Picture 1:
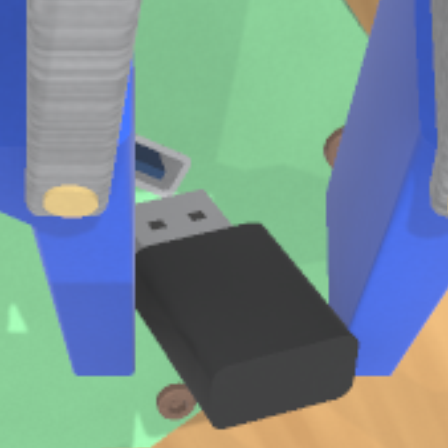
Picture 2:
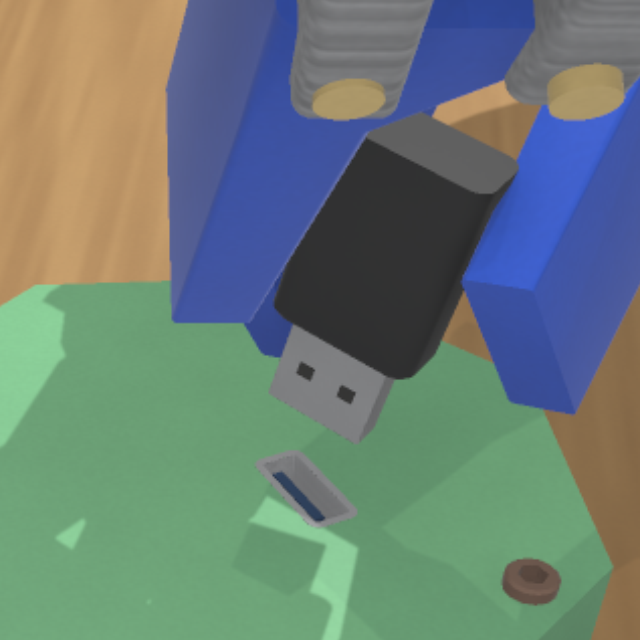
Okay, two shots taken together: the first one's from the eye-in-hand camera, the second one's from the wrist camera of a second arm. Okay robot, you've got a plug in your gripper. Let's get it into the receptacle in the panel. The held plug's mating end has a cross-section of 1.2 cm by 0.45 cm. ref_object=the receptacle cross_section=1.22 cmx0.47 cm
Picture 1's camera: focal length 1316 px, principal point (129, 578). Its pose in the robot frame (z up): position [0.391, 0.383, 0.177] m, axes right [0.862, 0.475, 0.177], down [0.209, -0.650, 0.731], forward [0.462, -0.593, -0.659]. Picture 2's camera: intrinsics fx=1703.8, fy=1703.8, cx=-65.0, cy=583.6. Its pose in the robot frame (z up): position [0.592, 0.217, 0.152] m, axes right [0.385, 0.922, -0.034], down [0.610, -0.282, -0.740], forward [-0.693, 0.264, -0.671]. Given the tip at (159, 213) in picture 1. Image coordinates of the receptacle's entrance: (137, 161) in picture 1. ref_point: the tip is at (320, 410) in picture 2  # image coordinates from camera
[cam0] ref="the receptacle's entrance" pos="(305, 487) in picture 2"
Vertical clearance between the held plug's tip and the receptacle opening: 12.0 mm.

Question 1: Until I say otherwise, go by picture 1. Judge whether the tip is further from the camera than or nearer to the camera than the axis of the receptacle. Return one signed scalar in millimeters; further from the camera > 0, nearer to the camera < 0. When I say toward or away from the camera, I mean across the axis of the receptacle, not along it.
0.6
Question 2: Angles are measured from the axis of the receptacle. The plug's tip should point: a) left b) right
b
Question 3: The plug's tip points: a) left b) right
a
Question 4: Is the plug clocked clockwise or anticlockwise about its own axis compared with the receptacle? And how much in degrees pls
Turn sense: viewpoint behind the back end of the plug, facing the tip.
anticlockwise, 29 degrees
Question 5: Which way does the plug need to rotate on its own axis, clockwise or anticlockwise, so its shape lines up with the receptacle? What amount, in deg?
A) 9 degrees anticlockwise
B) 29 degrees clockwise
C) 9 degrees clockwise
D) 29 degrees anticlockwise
B
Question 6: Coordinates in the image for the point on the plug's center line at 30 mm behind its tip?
(260, 349)
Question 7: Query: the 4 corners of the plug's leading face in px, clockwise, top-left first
(114, 207), (203, 187), (202, 218), (115, 238)
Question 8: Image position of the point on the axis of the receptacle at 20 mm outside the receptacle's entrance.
(166, 247)
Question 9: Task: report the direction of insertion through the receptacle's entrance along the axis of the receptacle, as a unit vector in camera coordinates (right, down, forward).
[-0.18, -0.73, 0.66]
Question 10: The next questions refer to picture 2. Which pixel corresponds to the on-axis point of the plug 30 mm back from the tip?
(406, 194)
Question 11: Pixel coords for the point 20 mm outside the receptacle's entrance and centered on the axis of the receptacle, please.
(325, 348)
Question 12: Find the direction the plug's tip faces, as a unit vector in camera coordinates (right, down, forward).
[-0.12, 0.66, 0.74]
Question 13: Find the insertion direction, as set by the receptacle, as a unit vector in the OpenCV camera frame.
[0.03, 0.74, 0.67]
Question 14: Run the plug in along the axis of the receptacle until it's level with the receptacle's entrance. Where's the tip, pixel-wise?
(308, 491)
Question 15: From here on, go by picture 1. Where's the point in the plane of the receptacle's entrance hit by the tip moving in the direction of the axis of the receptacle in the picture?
(142, 163)
